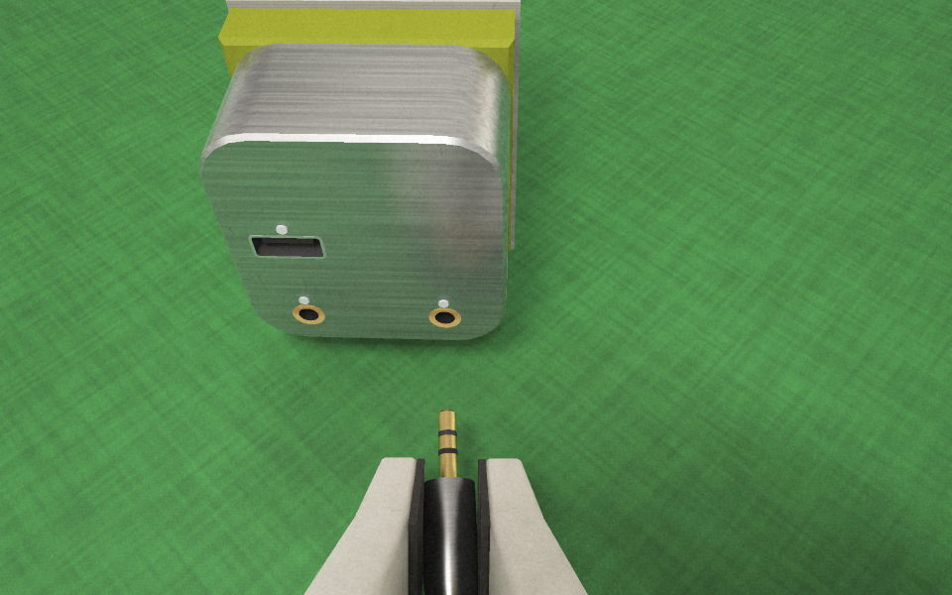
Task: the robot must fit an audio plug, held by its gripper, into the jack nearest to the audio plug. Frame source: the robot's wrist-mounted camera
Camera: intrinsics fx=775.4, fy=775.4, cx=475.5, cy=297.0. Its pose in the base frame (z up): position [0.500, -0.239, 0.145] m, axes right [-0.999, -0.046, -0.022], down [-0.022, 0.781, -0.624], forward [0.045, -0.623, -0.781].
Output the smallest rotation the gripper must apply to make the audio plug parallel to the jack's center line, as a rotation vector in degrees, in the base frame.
[10, 0, -5]

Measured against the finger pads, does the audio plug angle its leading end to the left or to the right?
Left

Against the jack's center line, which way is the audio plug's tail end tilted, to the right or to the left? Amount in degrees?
6 deg right

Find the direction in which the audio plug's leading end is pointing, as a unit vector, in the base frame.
[0.08, -0.98, 0.17]

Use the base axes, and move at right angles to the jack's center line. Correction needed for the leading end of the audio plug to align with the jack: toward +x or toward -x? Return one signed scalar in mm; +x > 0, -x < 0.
1.6

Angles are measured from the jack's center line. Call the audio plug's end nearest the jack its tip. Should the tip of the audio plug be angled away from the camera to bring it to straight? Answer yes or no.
yes

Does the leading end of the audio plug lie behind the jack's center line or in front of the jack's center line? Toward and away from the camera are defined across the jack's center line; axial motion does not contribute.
Behind

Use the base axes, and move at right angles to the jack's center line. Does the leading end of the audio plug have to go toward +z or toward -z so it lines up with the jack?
+z

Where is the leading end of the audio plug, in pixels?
(446, 411)

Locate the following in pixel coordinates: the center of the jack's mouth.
(445, 317)

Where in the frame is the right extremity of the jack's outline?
(455, 318)

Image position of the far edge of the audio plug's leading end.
(446, 413)

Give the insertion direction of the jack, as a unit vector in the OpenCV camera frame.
[0.05, -0.78, 0.62]

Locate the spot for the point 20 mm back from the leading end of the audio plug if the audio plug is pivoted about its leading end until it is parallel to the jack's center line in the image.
(439, 511)

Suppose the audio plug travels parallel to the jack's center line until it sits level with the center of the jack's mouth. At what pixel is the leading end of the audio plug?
(453, 328)
